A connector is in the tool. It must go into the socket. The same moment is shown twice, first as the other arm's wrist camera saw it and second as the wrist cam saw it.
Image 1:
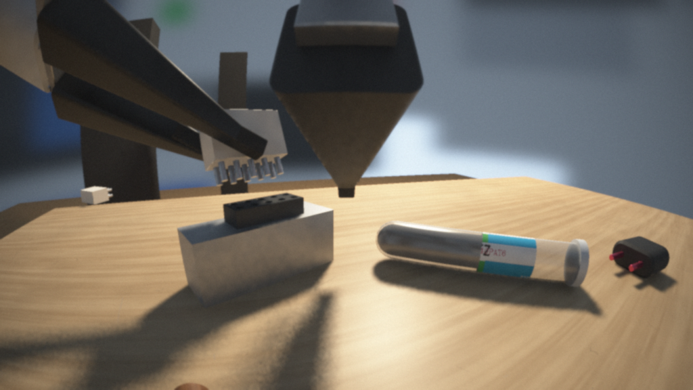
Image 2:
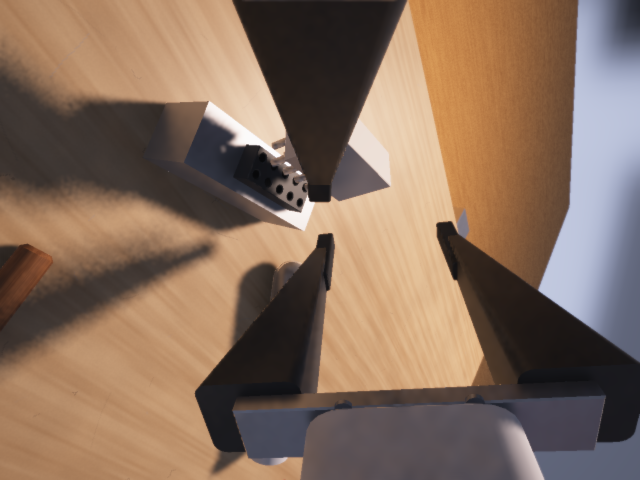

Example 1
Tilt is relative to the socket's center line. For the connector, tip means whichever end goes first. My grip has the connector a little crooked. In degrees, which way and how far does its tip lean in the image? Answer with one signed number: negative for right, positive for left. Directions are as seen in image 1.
-11°
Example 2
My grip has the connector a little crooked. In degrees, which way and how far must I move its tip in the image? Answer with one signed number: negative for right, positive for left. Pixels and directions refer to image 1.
11°
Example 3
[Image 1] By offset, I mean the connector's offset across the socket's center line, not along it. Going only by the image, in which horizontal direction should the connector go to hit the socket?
Rightward
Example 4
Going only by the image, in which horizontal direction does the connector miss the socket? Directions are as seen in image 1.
Leftward
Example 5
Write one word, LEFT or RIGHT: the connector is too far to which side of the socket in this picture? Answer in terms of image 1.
LEFT
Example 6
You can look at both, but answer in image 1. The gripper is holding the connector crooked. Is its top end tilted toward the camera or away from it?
away
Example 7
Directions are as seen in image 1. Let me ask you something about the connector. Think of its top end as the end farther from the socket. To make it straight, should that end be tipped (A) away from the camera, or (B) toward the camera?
B
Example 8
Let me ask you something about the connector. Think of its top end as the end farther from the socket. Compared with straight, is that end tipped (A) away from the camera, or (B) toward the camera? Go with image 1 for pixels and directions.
A
